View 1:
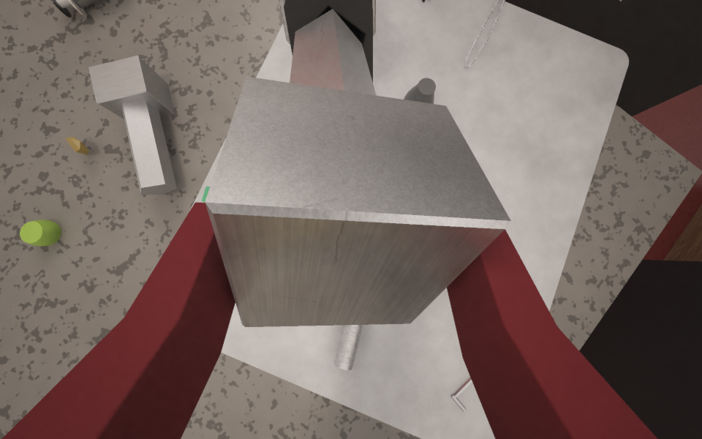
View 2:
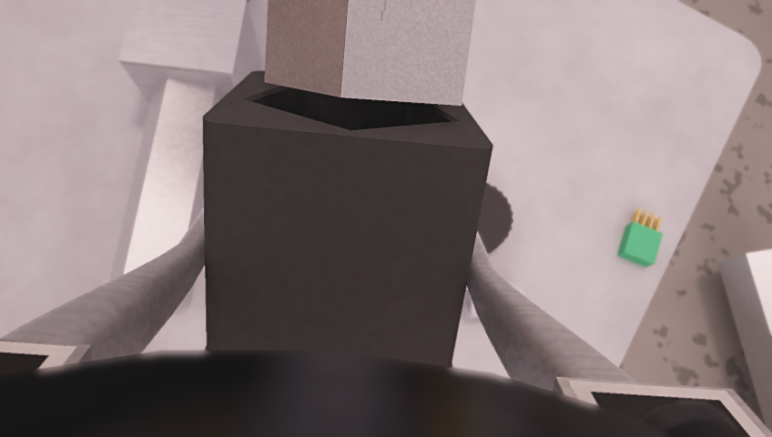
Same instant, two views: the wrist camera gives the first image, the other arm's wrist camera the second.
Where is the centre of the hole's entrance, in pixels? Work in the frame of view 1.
(332, 50)
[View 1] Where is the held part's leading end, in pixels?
(328, 49)
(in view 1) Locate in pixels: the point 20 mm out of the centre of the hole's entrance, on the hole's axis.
(333, 61)
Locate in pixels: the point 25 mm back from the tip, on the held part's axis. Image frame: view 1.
(329, 72)
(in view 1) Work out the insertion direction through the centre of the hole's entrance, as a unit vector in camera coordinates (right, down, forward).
[-0.07, -0.69, 0.72]
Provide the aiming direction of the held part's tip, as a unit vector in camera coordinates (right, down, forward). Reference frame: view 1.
[-0.08, -0.78, 0.63]
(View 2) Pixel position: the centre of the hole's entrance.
(353, 102)
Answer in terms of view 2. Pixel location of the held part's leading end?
(367, 92)
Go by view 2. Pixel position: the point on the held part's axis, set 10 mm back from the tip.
(373, 28)
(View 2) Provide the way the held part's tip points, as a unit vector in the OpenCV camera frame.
[-0.10, 0.96, 0.27]
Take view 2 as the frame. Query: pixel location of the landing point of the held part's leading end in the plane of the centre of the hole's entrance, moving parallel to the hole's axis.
(366, 105)
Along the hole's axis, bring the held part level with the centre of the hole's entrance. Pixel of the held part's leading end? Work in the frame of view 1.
(327, 48)
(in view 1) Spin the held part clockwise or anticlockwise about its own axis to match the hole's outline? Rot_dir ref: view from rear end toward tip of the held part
Anticlockwise
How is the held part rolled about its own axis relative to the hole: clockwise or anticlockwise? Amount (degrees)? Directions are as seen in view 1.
14° clockwise
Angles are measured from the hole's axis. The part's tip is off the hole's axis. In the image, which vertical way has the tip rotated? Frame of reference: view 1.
Up
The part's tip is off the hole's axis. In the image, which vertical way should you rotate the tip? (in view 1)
Down
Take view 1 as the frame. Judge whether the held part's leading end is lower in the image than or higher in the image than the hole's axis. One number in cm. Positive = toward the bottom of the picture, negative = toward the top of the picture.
-0.1
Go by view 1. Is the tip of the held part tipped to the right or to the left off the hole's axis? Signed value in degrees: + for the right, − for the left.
-1
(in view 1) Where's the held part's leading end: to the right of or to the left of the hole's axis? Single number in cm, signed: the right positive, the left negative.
-0.2
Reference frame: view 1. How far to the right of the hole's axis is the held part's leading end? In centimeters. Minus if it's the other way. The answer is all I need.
-0.2
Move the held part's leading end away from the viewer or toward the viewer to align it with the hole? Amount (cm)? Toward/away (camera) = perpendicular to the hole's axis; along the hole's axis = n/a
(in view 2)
0.1 cm away
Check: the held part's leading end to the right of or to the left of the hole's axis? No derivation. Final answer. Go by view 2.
Right
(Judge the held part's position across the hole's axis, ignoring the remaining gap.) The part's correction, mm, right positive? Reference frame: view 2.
-2 mm
